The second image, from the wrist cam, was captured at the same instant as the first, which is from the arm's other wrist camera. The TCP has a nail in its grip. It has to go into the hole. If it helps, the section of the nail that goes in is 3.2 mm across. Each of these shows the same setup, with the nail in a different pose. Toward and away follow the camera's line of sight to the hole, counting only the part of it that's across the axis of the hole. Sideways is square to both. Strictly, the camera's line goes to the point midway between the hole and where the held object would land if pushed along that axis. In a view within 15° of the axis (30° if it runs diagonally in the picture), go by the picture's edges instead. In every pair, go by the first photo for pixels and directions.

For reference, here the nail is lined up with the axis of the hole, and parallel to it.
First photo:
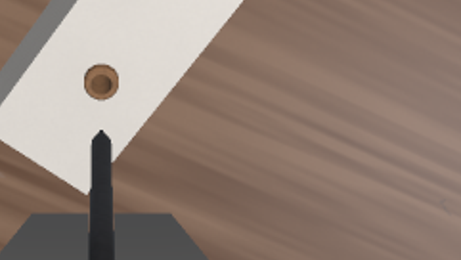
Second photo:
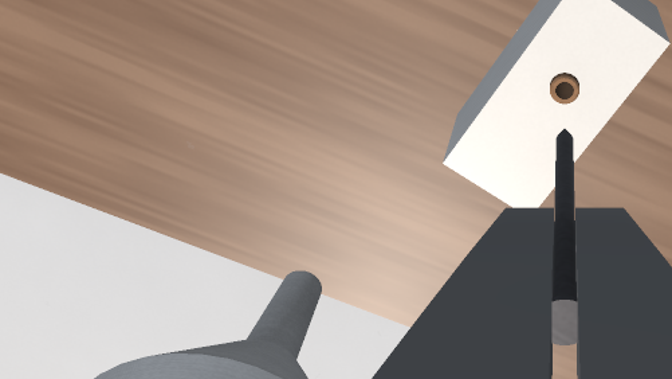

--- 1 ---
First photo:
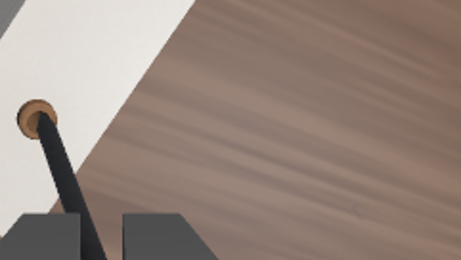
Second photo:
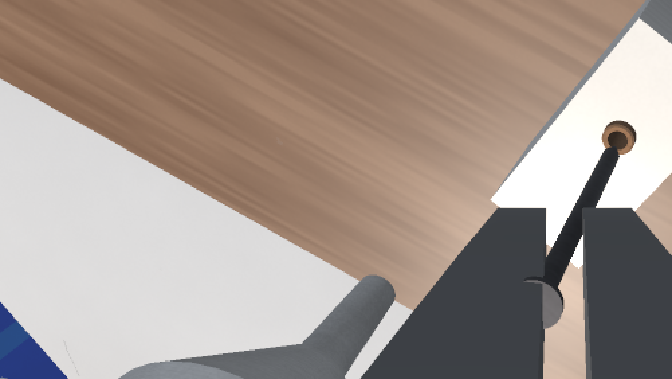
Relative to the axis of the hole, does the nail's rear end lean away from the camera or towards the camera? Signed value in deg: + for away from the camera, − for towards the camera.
5
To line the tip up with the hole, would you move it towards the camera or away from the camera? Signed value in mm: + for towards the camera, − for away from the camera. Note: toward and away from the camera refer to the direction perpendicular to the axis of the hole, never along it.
-1.1
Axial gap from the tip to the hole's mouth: 0.2 mm

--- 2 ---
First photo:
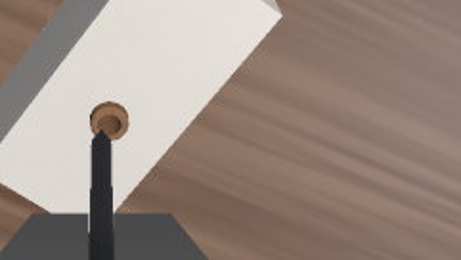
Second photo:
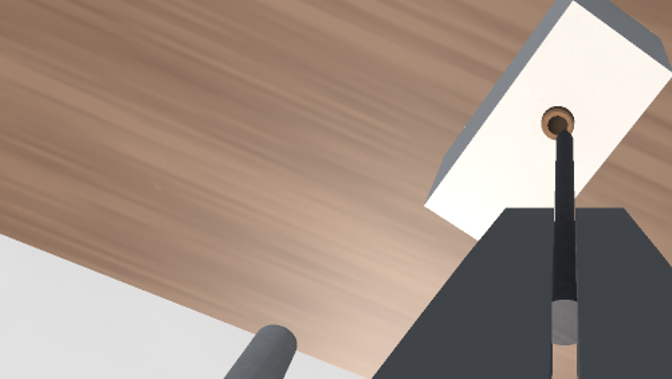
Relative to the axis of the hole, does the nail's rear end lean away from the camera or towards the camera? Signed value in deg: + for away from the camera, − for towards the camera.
-4
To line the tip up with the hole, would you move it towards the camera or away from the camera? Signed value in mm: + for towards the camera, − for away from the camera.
-0.1
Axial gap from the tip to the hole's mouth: 2.2 mm

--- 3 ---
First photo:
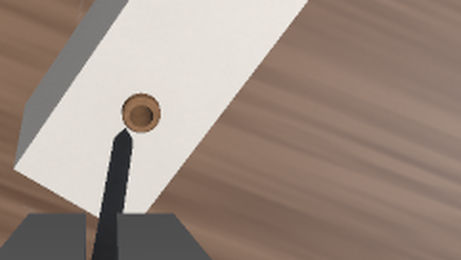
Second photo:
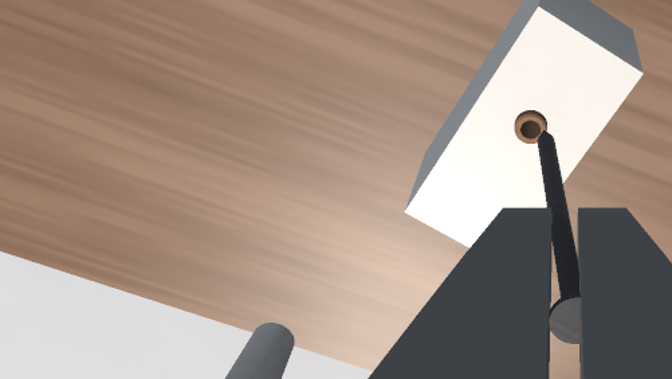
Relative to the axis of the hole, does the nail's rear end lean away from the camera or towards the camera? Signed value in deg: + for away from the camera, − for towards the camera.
0
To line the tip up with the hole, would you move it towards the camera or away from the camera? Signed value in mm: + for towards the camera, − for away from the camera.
0.8
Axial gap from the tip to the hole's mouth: 3.2 mm

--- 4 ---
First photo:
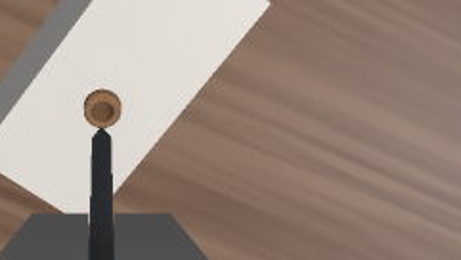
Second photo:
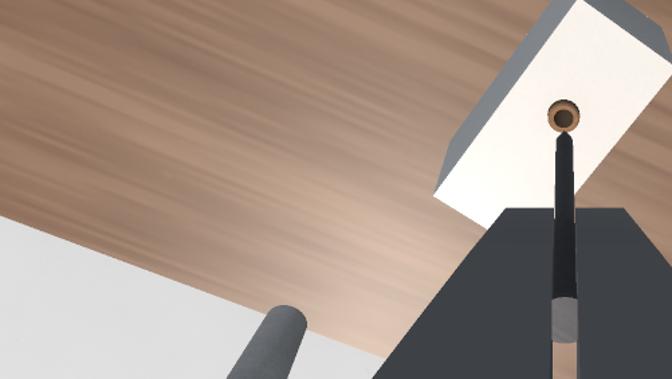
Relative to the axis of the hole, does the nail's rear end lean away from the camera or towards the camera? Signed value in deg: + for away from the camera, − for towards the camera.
0
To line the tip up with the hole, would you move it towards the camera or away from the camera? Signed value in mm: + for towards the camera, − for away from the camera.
0.0
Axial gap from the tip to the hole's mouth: 6.8 mm

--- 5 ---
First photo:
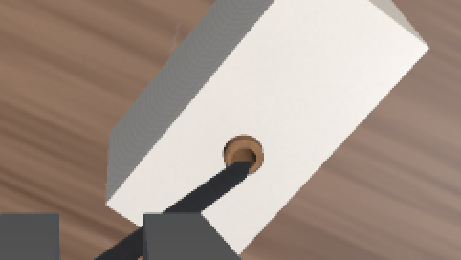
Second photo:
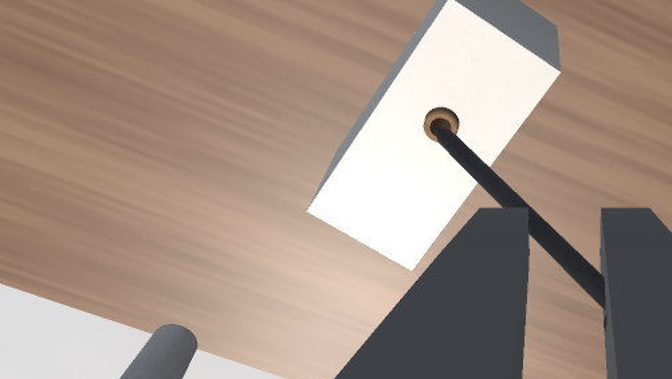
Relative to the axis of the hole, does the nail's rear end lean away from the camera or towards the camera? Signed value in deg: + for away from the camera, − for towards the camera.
-14
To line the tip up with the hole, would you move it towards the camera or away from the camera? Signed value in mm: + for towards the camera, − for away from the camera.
0.7
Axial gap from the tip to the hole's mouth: 0.4 mm
